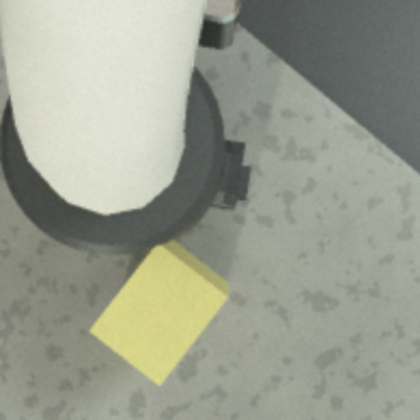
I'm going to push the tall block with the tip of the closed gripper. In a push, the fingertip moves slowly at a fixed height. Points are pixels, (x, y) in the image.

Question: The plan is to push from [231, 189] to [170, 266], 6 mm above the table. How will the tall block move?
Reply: It slides, and turns counterclockwise by about 30° (seen from above).
